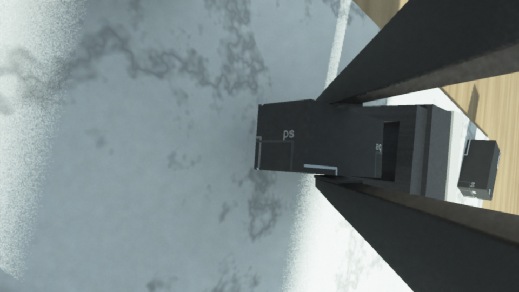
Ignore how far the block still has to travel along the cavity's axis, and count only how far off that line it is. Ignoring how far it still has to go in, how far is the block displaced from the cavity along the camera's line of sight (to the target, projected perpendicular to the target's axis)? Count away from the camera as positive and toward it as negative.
-1 mm

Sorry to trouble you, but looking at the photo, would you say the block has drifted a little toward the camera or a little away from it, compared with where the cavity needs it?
toward

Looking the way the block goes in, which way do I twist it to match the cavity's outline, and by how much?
Clockwise, 3°

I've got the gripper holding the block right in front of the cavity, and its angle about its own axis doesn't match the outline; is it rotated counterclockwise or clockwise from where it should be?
It's rotated 3° counterclockwise from where it should be.

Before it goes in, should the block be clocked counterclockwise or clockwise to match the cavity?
clockwise
